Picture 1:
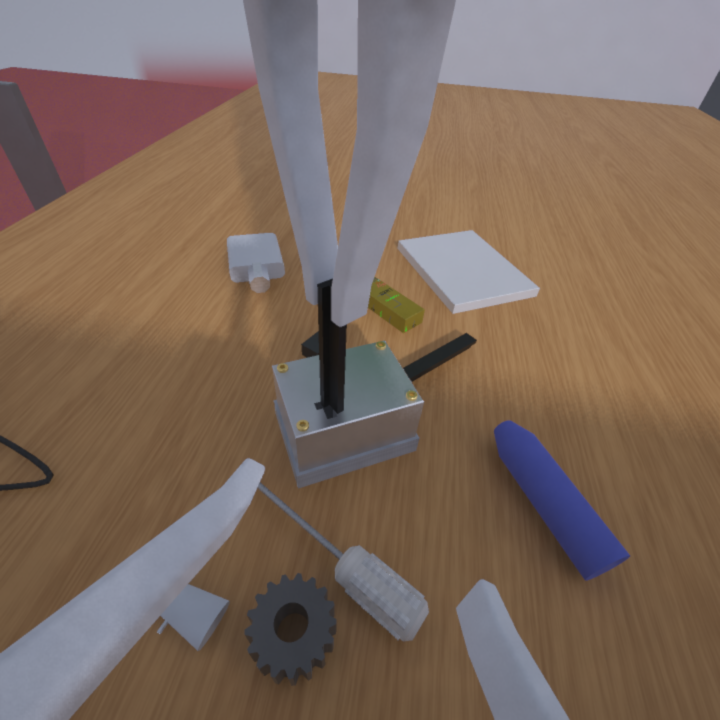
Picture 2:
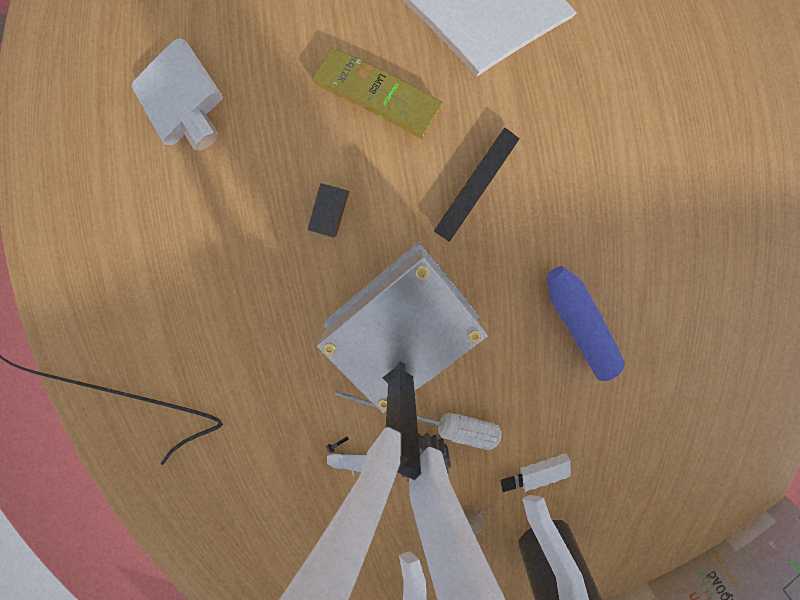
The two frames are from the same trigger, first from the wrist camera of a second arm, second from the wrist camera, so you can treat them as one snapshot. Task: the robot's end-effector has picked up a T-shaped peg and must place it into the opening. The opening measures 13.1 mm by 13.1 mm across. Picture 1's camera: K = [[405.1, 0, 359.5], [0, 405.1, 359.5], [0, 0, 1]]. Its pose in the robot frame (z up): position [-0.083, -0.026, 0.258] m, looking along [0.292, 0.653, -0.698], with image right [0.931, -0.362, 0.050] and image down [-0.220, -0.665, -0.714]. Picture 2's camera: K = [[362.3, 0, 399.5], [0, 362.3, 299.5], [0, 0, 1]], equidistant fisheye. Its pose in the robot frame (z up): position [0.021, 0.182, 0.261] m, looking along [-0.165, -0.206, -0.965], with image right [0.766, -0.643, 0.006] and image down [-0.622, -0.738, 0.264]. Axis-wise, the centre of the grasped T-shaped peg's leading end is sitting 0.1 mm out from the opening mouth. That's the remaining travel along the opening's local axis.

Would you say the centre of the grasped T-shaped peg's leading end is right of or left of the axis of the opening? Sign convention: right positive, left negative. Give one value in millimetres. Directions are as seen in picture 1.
3

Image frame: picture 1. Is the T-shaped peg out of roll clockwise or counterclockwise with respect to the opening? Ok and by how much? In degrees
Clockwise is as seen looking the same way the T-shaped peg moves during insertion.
counterclockwise, 16 degrees

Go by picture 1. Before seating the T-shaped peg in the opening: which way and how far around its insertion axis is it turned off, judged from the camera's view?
counterclockwise 16°

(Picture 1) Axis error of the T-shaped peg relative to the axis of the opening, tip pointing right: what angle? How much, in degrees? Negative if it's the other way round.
0

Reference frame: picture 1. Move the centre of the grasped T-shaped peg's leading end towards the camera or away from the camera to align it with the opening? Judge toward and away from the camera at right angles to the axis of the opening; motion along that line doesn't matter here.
towards
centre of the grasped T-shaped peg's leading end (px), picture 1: (334, 405)
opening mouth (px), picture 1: (328, 408)
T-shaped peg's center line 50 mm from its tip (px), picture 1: (335, 338)
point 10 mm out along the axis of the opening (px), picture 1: (328, 397)
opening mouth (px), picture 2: (398, 379)
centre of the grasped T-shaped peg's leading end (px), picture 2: (402, 373)
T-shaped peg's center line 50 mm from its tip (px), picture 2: (404, 425)
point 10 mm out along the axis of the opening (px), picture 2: (398, 387)
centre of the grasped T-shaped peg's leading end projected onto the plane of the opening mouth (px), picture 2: (402, 373)
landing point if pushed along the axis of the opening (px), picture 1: (334, 405)
